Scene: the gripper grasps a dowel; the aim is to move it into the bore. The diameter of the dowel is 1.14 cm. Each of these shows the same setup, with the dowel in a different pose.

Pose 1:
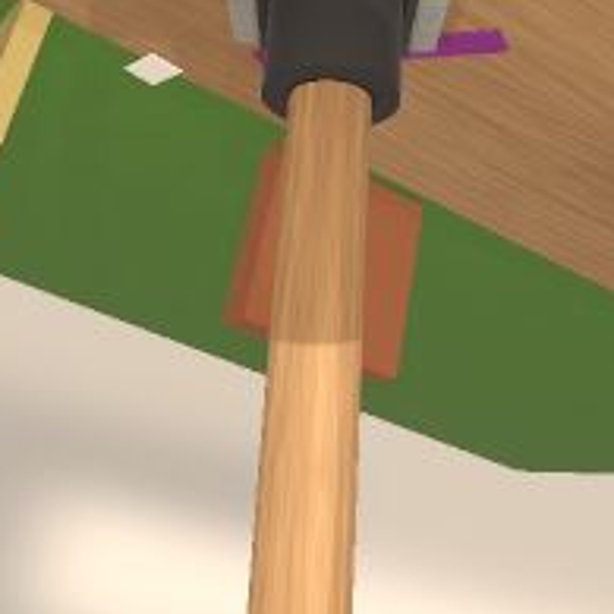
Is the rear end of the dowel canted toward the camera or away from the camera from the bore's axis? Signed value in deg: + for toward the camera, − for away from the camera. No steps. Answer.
0

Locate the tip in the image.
[330, 100]

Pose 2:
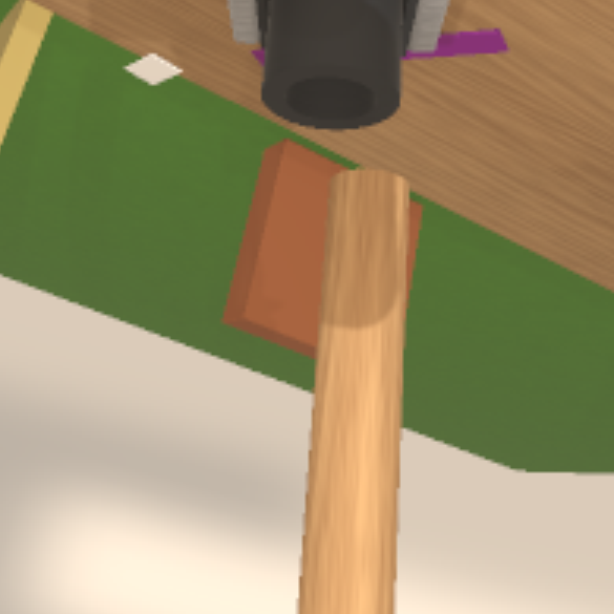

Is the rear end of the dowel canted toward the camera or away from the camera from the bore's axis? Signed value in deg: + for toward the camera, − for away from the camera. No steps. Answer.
0

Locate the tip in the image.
[369, 184]

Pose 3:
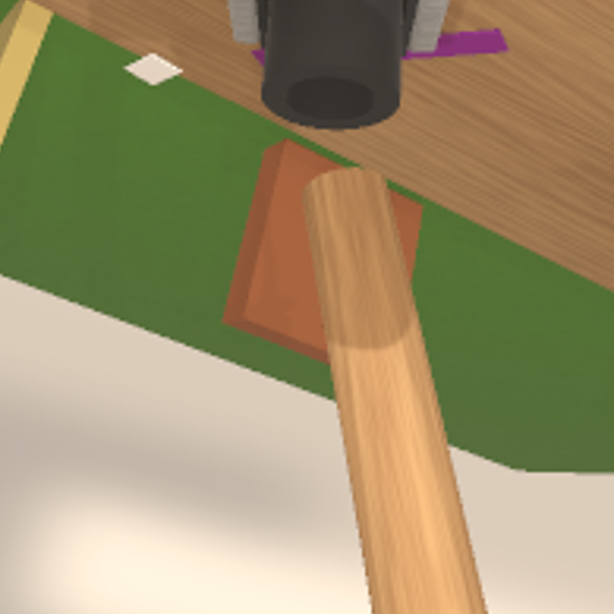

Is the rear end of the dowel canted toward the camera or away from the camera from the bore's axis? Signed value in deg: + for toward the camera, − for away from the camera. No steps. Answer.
9

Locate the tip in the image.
[344, 191]

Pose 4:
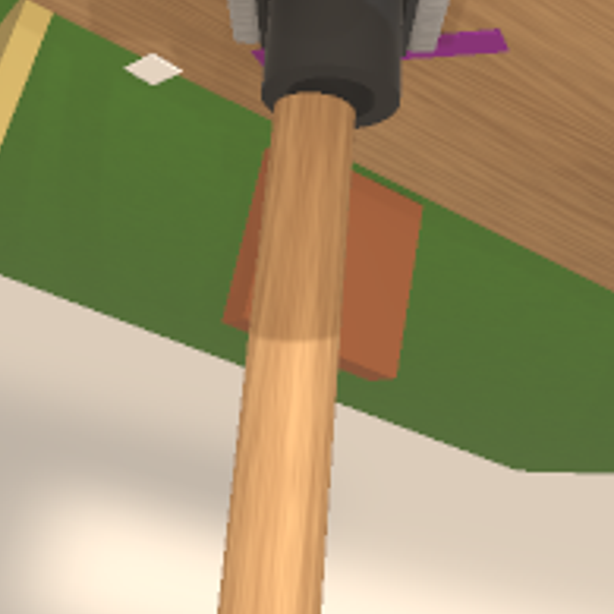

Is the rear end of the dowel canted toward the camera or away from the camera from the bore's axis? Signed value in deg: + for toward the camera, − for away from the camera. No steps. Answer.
1

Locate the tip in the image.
[314, 112]

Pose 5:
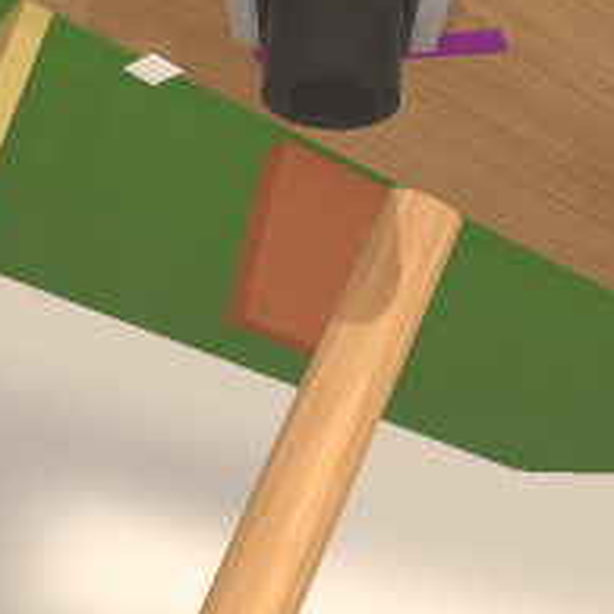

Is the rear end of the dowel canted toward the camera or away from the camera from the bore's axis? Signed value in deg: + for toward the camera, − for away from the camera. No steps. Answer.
-6

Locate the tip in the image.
[424, 205]

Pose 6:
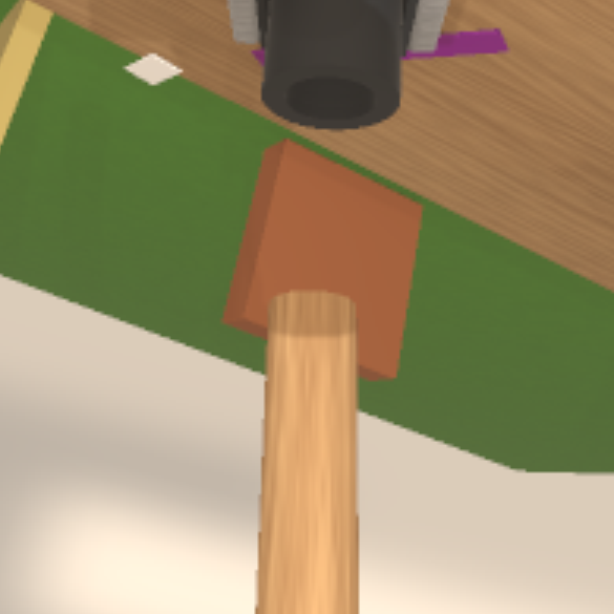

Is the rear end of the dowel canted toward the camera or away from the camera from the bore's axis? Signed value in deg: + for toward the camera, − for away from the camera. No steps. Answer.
4

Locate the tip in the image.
[312, 306]

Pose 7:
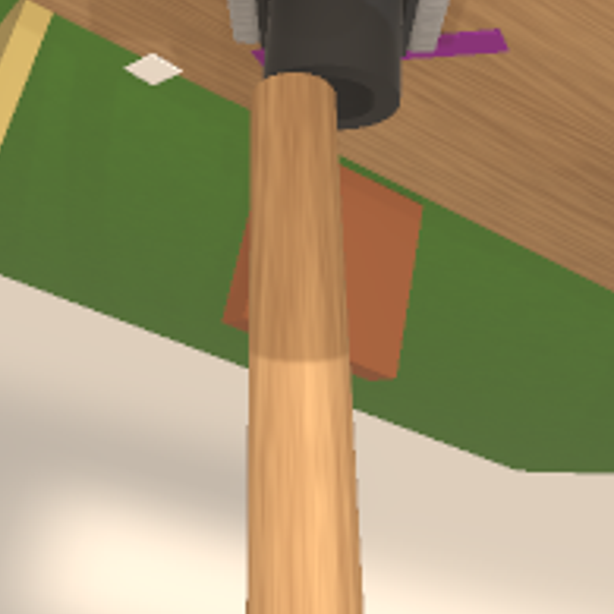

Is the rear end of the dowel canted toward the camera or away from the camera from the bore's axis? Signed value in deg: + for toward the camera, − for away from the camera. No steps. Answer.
8

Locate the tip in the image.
[293, 98]

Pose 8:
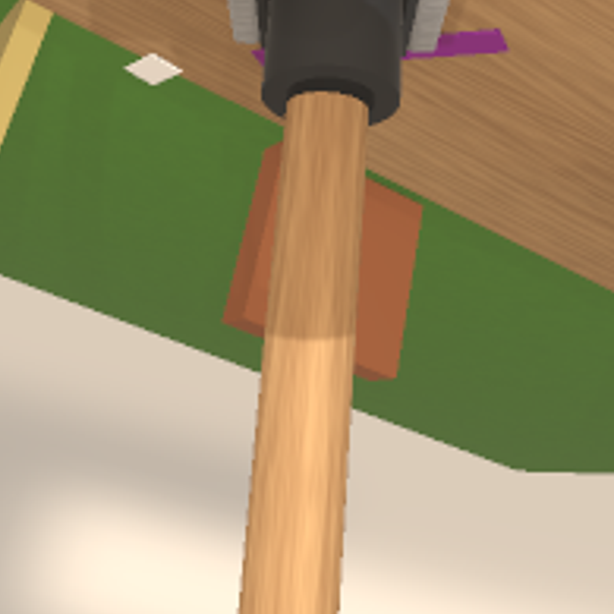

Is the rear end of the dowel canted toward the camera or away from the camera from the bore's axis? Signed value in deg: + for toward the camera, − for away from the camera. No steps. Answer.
-4

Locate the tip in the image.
[327, 108]
